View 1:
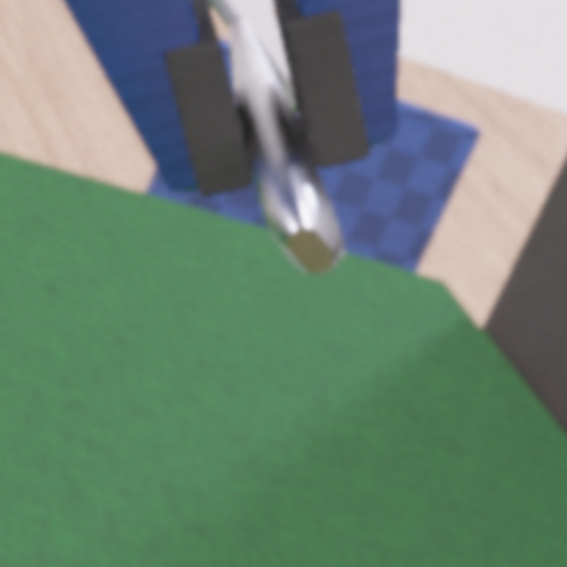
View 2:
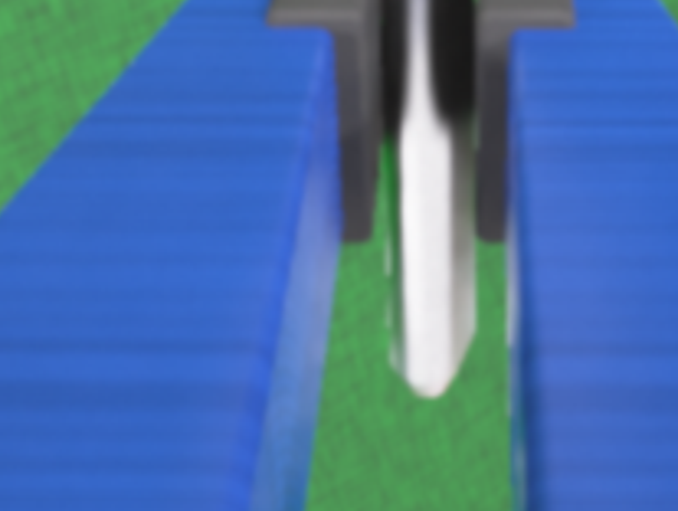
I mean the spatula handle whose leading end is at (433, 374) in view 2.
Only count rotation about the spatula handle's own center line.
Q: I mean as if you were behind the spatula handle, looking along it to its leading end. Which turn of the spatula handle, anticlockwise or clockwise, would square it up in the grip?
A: anticlockwise
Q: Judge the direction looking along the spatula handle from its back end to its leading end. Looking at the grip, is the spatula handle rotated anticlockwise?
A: no
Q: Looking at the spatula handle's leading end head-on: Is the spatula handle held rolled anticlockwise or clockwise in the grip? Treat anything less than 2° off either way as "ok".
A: anticlockwise
